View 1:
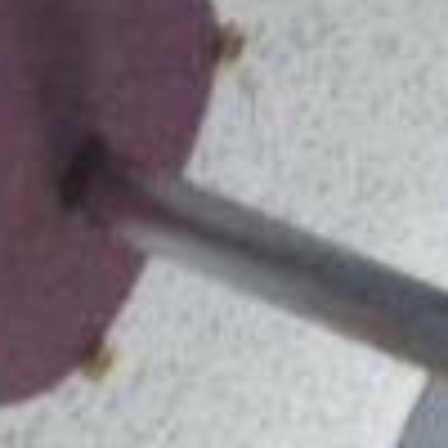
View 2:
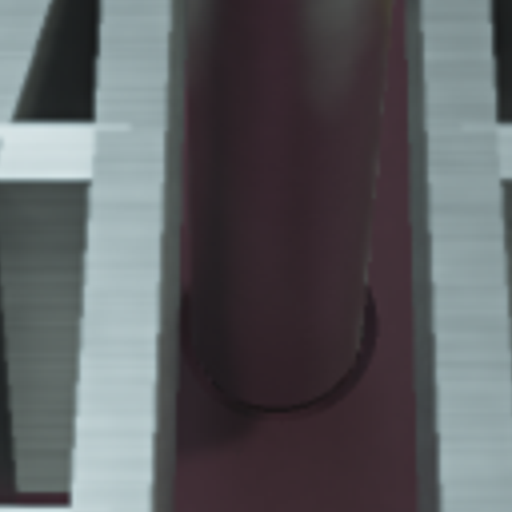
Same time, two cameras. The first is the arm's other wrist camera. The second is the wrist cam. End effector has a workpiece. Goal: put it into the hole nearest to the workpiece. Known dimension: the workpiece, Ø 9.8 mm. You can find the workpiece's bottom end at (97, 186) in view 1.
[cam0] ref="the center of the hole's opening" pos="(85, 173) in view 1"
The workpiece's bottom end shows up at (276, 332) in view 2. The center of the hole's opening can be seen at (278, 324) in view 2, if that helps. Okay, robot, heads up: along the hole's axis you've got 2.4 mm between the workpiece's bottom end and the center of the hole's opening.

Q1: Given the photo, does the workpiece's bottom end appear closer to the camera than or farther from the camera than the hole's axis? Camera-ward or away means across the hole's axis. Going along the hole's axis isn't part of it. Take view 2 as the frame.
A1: Closer

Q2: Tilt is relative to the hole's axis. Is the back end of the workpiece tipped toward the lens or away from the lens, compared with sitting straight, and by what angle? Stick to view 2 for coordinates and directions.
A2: Away from the lens, 2°

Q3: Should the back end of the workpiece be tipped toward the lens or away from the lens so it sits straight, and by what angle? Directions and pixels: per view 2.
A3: Toward the lens, 2°

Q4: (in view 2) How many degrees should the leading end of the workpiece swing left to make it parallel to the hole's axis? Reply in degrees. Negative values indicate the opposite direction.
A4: -1

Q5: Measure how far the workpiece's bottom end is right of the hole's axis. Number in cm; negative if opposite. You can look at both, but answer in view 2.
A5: 0.0
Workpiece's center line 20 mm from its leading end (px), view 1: (254, 253)
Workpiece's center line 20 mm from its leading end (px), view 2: (281, 199)
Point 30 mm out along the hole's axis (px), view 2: (275, 138)
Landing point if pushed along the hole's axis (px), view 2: (276, 345)
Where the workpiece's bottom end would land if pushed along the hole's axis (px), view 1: (79, 178)
